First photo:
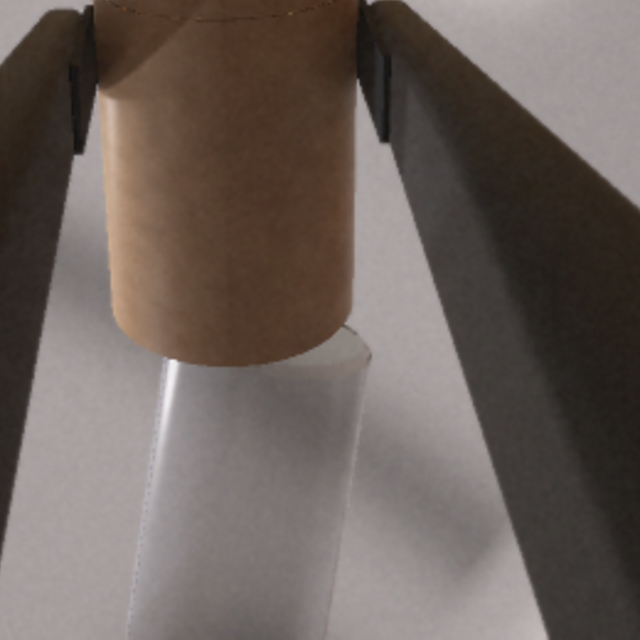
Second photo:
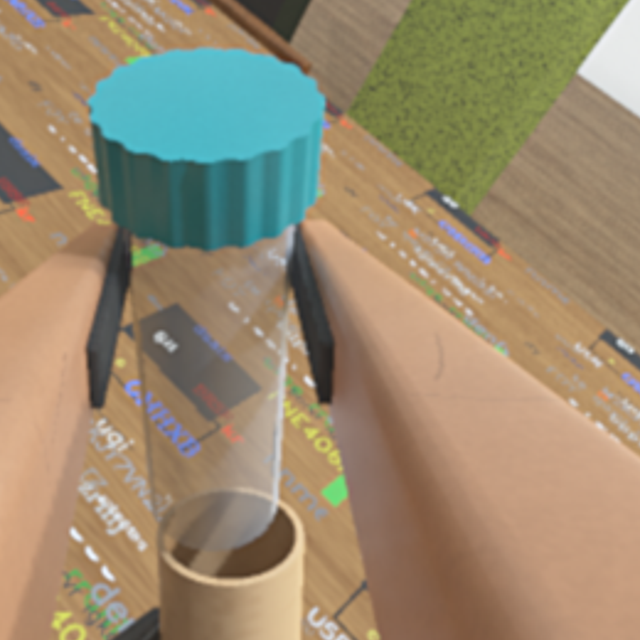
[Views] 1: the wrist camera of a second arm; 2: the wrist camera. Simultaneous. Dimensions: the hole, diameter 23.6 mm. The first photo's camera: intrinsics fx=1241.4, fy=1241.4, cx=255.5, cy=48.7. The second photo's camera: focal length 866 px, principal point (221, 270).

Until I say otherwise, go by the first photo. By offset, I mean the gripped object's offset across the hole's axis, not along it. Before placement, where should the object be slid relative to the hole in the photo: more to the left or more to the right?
It should be slid more to the left.
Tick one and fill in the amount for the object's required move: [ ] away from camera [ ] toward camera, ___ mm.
Toward camera, 1.0 mm
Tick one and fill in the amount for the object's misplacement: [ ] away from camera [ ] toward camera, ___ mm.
Away from camera, 1.0 mm
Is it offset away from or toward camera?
Away
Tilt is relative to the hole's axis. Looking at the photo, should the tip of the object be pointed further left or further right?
It should be pointed further left.
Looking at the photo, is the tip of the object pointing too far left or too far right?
It's pointing too far right.
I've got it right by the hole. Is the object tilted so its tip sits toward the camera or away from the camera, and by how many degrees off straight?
Tip away from the camera, 14°
